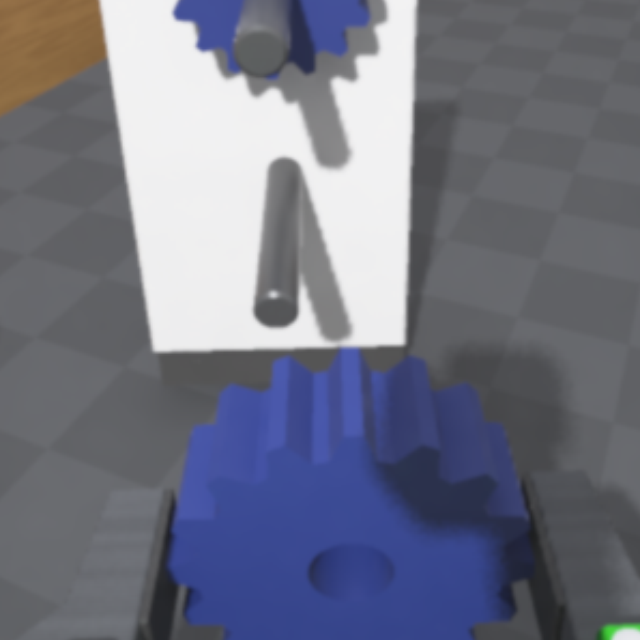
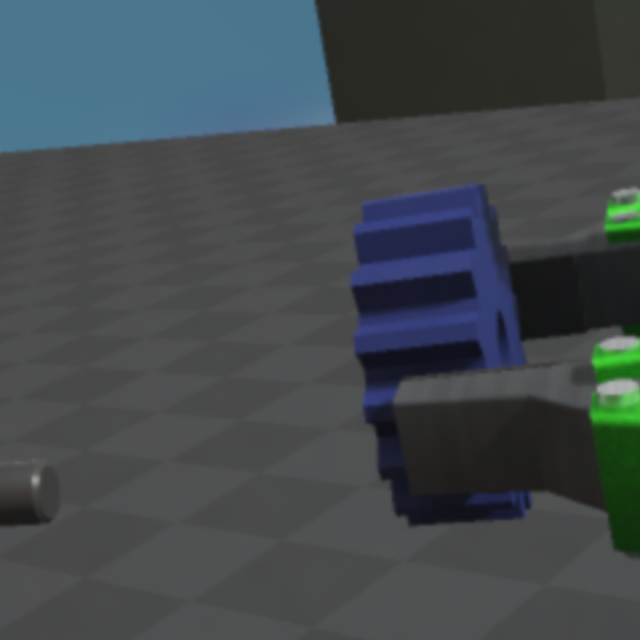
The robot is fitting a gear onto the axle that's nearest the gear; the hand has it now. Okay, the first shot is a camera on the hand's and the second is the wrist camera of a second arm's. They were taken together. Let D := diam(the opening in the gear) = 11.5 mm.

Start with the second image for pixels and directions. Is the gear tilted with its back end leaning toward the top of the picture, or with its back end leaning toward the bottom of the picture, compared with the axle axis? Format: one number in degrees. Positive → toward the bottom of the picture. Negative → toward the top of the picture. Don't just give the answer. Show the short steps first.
Leading end at (392, 361)
10 mm back along its center line: (460, 353)
If it were straight, that would be at (461, 355)
The difference has a component of 1.3 px toward the top of the picture
At about 6.82 px/mm, that's 1.3 / 6.82 = 0.2 mm
Its back end leans asin(0.2 / 10) = 1° that way, so its leading end points toward the bottom of the picture
Final answer: -1

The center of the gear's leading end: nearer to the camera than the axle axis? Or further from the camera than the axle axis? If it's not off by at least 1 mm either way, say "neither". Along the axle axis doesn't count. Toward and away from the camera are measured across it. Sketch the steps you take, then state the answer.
The second image: leading end at (392, 361), axle at (49, 491)
The first image: leading end at (347, 476), axle at (276, 313)
Let g be the gap along the axis, d the offset away from the second image's camera, and s the offset downward in the second image
s ≈ -15.5 mm
In the second image it looks 52.4 mm out along the axis: 0.92 g + 0.4 d + 0.01 s = 52.4
In the first image it looks 12.2 mm across the axis (right is positive): 0.97 d - 0.23 s = 12.2
Solving: g = 53.3 mm, d = 8.9 mm
Final answer: Further
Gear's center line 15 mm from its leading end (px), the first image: (350, 565)
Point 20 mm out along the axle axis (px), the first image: (271, 379)
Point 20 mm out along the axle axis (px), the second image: (170, 483)
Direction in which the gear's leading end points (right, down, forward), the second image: [-0.91, 0.13, 0.40]
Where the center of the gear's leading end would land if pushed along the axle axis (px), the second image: (63, 392)
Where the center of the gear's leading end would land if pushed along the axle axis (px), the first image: (338, 265)
